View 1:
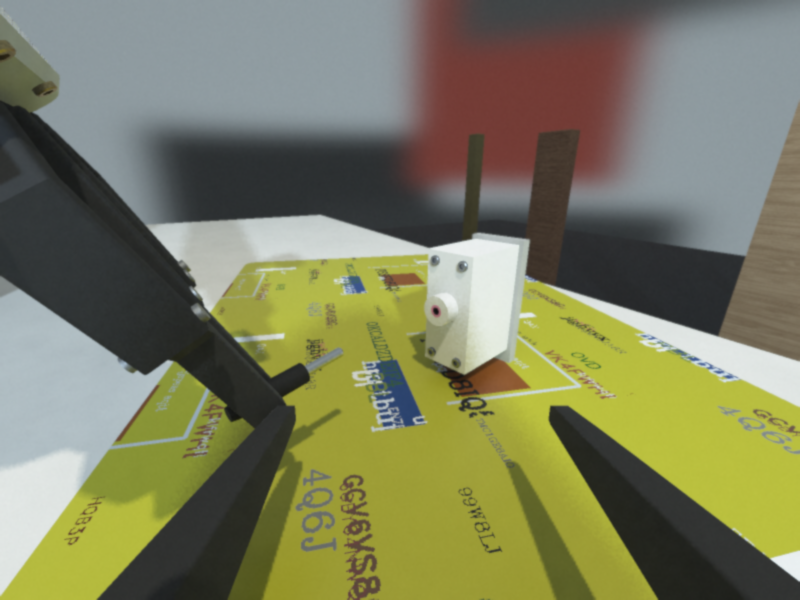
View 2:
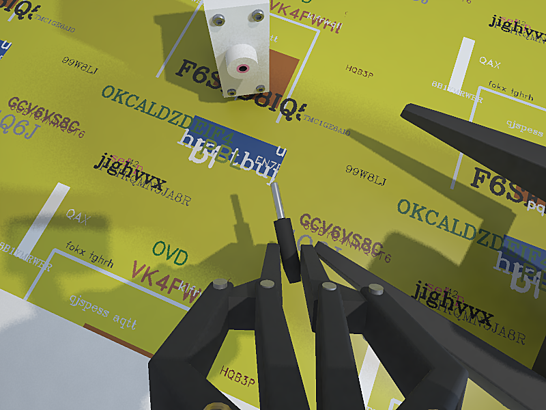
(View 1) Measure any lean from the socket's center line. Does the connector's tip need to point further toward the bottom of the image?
Yes

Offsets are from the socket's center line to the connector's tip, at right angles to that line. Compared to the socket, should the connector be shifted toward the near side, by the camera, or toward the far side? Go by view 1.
Toward the far side, 6.1 mm.

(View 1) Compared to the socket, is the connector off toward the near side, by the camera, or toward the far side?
Toward the near side, 6.1 mm.

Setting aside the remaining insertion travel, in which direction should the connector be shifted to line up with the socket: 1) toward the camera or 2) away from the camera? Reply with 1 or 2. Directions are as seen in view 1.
2
